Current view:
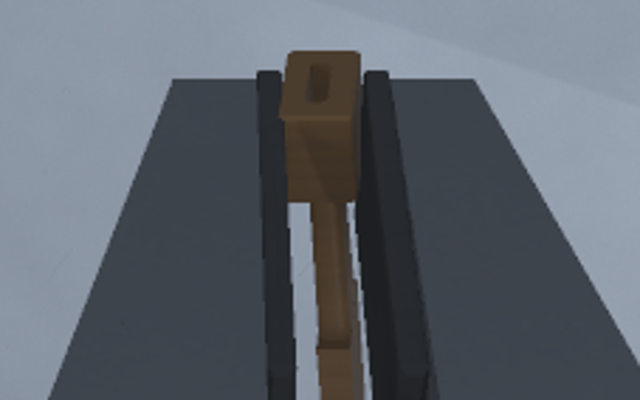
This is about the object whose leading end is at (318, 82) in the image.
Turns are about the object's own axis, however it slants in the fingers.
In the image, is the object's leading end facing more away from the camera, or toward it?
Toward
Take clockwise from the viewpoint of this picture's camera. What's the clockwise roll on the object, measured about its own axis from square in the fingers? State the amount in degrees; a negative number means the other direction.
+8
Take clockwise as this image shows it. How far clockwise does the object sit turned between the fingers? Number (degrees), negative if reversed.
+8
